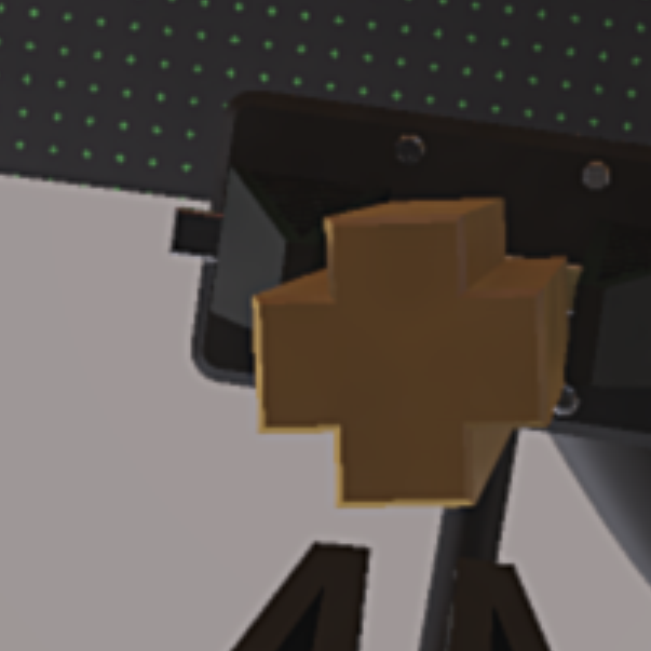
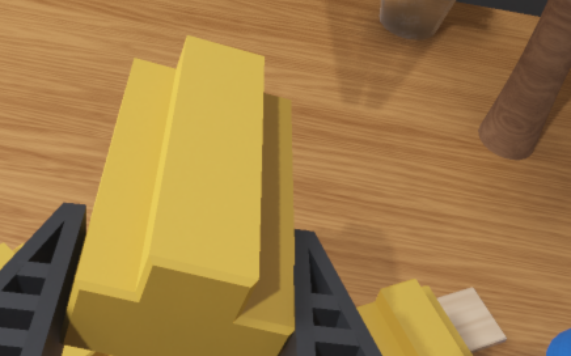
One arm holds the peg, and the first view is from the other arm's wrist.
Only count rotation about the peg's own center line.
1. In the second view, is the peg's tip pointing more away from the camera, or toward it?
away
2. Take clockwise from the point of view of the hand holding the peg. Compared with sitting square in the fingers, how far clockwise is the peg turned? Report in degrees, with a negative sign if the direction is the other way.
10
